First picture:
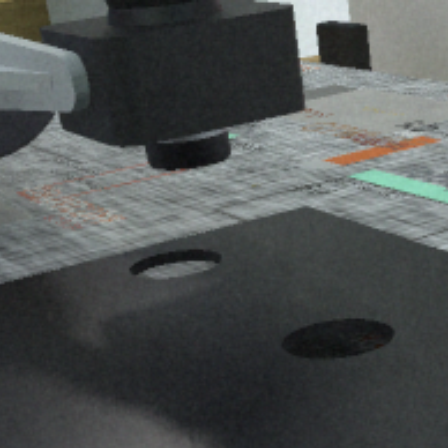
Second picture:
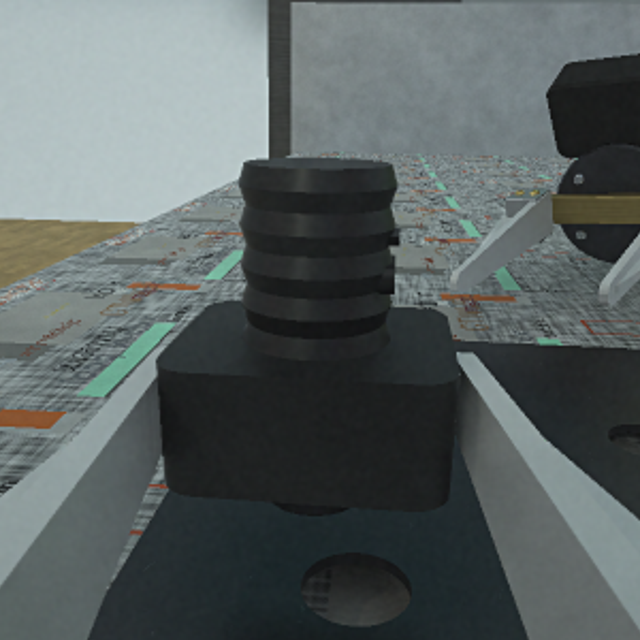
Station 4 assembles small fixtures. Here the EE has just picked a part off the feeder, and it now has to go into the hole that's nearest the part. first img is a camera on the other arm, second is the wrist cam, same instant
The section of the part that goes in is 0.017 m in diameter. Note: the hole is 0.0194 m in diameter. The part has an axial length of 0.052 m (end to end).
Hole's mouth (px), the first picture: (175, 263)
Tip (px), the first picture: (190, 160)
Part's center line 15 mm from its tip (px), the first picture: (176, 81)
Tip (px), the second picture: (314, 488)
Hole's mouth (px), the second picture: (356, 586)
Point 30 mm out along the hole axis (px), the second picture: (361, 431)
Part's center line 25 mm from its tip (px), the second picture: (316, 345)
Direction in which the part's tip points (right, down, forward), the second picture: [-0.01, 0.94, 0.34]
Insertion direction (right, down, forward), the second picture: [-0.01, 0.94, 0.34]
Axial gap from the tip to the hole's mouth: 19 mm
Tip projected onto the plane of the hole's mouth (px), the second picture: (313, 584)
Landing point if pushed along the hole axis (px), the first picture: (206, 254)
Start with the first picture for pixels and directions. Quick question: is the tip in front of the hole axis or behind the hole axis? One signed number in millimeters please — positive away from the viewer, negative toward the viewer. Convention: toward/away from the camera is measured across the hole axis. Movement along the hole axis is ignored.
3
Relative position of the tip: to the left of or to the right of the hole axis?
Right
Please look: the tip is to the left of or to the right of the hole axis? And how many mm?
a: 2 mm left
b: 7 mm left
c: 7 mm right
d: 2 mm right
c
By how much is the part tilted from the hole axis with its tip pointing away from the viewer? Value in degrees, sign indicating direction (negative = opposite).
0
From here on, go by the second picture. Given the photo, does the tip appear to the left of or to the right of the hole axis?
Left
